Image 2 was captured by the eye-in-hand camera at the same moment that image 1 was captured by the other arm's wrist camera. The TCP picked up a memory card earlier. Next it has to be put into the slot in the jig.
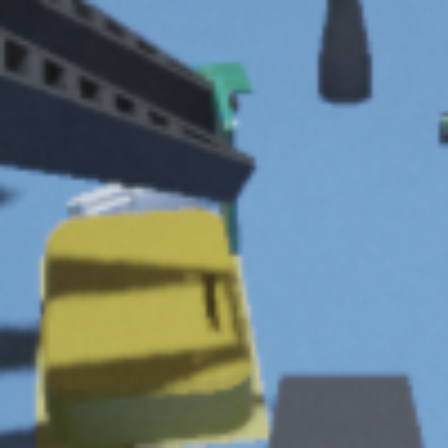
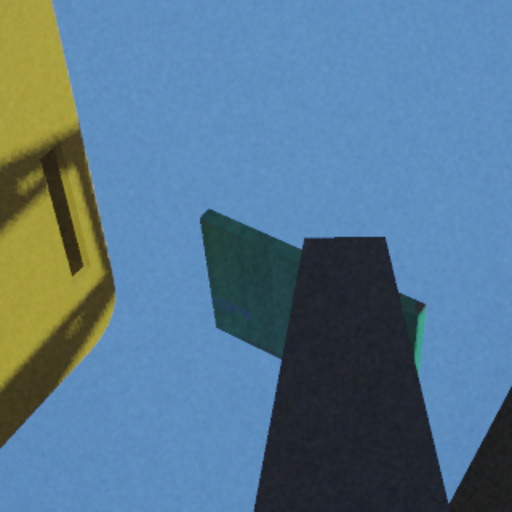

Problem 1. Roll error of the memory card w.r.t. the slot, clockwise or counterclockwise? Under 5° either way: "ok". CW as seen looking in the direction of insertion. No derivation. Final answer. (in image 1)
ok

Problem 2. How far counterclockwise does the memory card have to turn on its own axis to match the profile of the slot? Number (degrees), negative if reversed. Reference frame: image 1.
-2

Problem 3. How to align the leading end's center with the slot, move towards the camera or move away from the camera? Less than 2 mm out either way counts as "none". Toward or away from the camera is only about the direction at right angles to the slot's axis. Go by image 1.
Away

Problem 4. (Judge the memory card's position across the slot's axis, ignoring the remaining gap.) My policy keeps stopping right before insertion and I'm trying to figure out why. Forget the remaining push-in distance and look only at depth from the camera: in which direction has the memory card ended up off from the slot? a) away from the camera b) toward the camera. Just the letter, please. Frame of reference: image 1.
b
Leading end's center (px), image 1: [228, 228]
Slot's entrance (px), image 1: [210, 301]
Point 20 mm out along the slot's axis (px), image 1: [207, 229]
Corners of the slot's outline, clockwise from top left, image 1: [201, 273], [212, 272], [220, 331], [209, 332]
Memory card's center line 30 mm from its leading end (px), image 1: [224, 109]
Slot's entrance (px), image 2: [67, 217]
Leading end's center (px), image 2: [211, 270]
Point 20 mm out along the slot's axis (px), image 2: [179, 271]
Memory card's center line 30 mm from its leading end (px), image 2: [403, 361]
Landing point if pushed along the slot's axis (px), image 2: [91, 214]
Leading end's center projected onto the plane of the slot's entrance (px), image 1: [230, 308]

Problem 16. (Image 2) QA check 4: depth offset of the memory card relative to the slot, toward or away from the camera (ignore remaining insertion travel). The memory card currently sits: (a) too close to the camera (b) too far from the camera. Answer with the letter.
b

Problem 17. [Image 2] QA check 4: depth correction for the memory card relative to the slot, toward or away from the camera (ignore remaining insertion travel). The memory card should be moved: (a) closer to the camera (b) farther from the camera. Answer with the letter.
a
